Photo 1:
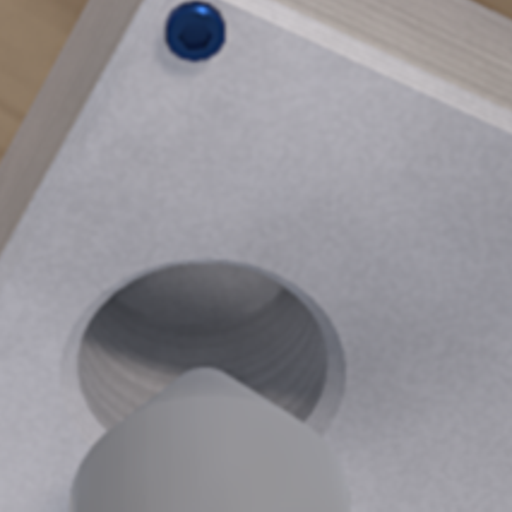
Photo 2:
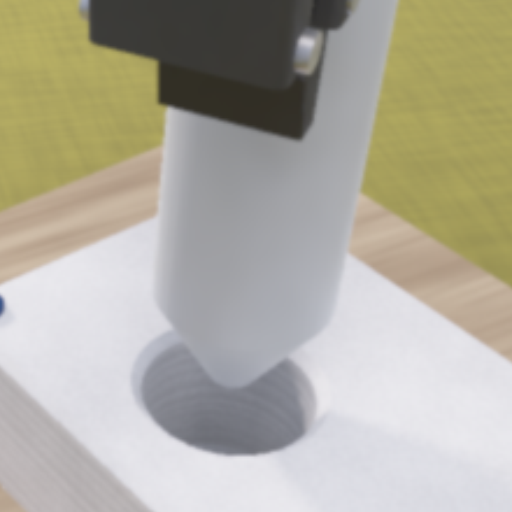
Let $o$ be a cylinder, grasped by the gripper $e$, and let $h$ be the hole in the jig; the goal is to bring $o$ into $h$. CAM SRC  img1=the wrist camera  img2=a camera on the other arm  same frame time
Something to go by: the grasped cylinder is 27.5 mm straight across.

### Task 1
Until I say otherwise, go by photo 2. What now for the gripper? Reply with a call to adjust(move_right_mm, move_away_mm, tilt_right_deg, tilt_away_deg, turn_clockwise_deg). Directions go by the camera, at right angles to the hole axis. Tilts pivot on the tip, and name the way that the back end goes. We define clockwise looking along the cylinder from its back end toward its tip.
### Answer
adjust(0.1, -0.1, 0, 0, 0)
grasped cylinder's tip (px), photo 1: (204, 394)
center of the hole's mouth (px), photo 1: (203, 378)
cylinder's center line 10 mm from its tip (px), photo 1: (207, 460)
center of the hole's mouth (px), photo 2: (229, 385)
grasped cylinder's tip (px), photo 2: (231, 372)
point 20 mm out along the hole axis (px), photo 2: (244, 286)
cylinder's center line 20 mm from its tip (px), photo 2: (245, 272)
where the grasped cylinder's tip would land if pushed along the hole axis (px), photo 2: (229, 385)
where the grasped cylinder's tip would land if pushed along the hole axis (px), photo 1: (203, 377)
